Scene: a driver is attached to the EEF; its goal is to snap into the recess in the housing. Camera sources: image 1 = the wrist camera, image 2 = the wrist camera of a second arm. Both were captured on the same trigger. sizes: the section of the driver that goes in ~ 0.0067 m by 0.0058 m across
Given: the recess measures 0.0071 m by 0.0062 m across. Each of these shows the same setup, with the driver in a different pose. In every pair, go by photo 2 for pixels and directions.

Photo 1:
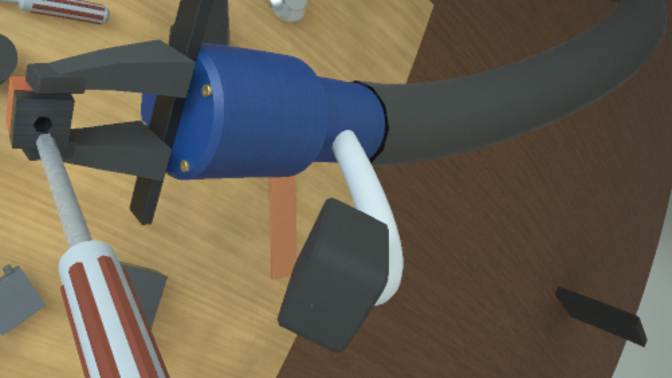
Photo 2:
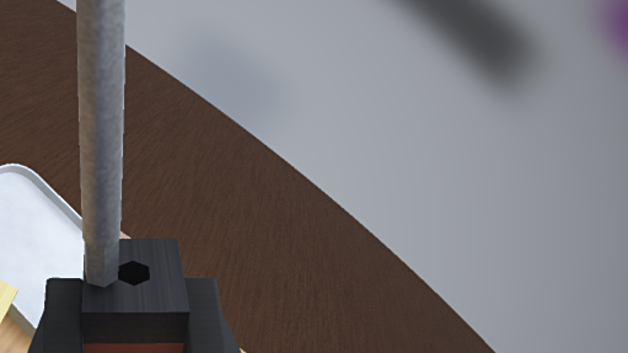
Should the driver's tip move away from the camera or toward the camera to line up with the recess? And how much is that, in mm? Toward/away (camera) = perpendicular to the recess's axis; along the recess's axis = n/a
Away, 1.7 mm
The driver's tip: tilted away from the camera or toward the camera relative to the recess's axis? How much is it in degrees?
0.0°
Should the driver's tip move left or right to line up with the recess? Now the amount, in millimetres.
Right, 6.1 mm
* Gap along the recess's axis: 0.5 mm

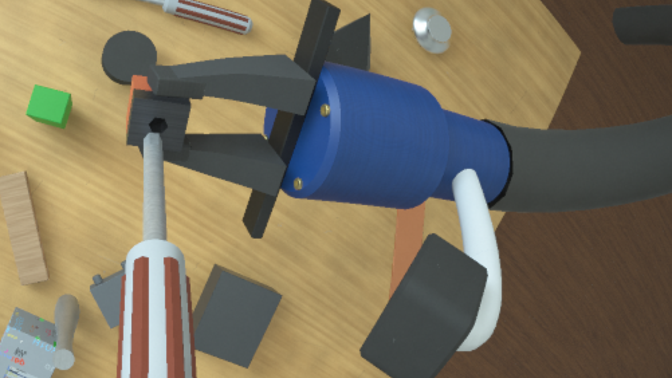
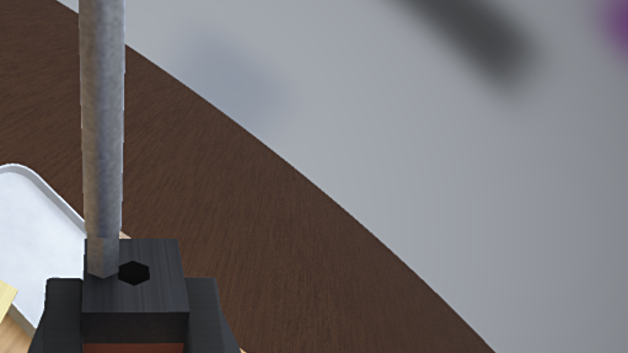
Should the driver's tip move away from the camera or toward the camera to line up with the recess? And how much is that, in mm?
Toward, 0.8 mm
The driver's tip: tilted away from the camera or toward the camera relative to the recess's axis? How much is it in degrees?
Toward, 1.9°
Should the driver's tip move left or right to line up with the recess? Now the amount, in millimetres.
Right, 5.9 mm
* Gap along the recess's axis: 0.2 mm

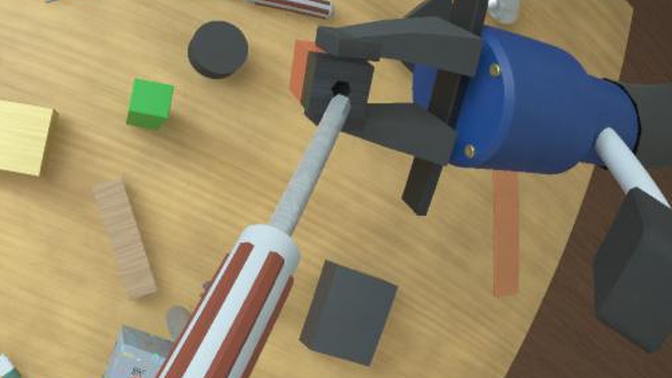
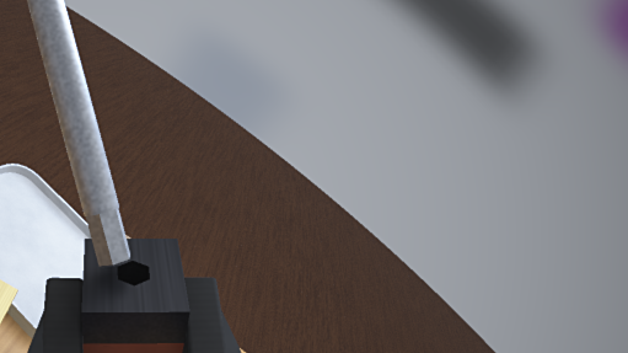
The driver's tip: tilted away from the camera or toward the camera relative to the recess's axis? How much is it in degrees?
Toward, 30.0°
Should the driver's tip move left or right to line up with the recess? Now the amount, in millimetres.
Right, 3.5 mm
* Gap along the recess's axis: 2.6 mm
